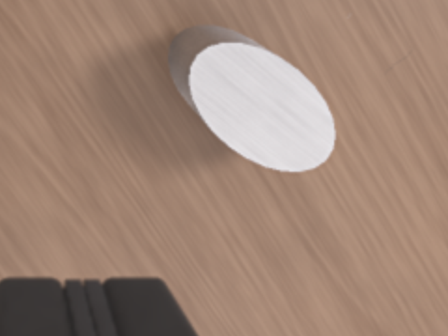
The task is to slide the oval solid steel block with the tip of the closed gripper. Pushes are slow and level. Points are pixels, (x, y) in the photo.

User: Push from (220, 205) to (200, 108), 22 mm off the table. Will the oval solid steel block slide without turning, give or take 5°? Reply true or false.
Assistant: false

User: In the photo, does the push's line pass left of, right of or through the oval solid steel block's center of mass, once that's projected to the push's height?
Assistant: Left of it

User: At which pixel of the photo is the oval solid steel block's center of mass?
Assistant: (248, 96)
